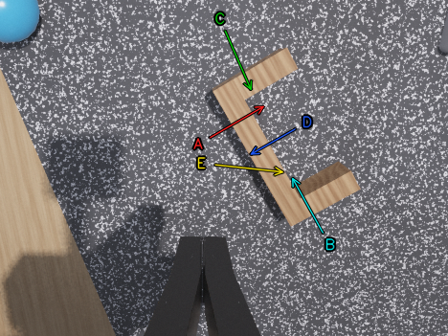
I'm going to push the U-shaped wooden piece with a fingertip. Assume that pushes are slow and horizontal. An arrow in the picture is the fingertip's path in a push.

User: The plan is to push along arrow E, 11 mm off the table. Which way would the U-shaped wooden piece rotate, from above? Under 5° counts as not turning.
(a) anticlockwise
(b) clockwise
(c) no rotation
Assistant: a
